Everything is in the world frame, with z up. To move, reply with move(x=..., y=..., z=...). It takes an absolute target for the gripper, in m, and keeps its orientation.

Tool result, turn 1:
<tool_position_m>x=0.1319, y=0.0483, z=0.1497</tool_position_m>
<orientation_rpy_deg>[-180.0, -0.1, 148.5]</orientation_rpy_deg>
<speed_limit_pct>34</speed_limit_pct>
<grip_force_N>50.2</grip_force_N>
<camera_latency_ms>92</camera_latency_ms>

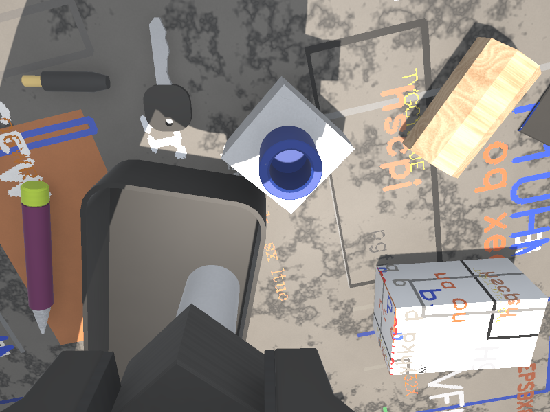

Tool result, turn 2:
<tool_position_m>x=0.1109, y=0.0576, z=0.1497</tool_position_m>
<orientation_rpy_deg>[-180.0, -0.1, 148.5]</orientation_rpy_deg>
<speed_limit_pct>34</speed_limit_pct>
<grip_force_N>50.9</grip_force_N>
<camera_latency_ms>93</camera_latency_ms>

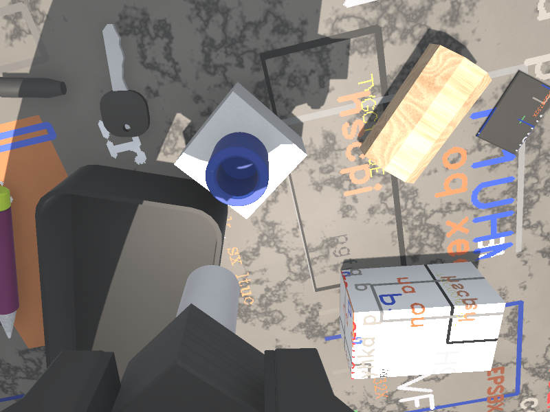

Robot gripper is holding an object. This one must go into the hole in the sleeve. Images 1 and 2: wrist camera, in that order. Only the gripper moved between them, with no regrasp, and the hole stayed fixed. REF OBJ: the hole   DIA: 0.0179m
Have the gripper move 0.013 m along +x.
move(x=0.1239, y=0.0576, z=0.1497)
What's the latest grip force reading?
50.9 N
